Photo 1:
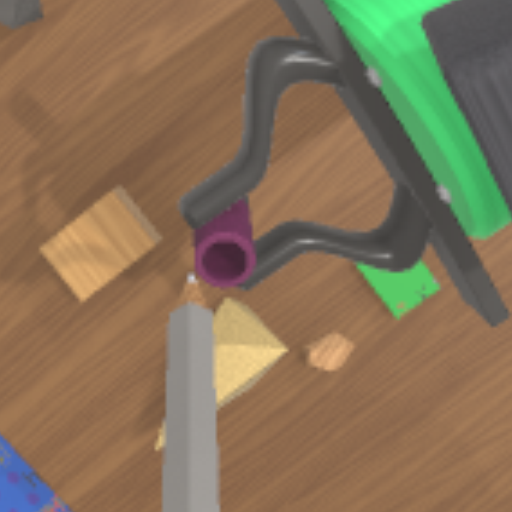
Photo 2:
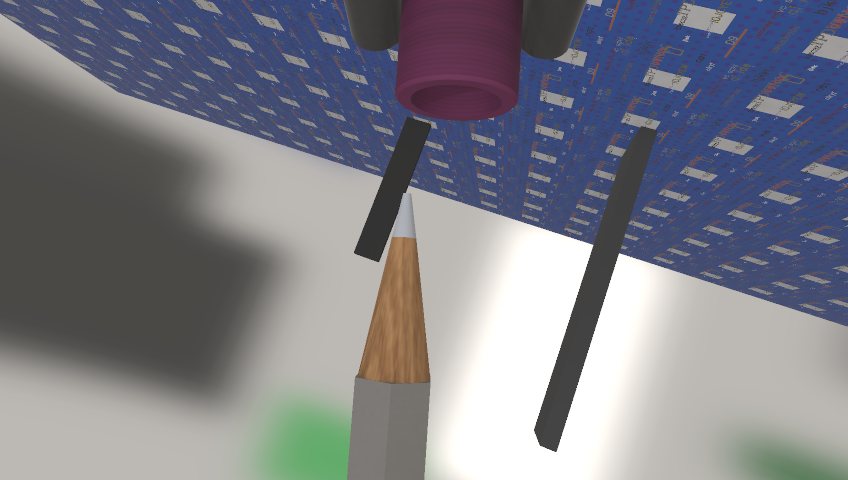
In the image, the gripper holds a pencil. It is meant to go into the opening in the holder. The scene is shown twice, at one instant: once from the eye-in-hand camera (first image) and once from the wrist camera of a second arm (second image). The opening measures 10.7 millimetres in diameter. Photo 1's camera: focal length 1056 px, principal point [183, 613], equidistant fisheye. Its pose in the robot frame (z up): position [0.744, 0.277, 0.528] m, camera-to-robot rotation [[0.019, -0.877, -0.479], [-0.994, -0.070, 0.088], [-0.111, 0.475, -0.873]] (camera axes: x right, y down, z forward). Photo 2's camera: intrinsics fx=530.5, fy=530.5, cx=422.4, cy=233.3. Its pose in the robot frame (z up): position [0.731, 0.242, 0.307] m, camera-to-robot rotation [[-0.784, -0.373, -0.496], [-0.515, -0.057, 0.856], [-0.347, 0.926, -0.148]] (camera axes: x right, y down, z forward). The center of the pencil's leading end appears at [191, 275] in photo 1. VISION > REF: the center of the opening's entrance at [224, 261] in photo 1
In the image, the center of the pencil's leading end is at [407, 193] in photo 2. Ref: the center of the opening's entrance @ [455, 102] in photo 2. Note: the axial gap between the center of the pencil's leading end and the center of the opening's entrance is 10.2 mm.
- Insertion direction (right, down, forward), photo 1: [0.01, -0.70, 0.72]
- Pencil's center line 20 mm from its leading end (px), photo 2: [395, 353]
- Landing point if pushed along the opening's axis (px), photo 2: [412, 115]
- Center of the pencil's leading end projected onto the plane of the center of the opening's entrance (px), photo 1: [191, 256]
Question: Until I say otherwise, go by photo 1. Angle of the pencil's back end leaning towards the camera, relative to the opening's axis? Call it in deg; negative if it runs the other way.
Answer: 0
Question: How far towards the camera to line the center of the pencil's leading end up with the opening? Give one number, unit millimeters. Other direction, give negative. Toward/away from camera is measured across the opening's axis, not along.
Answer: -1.5
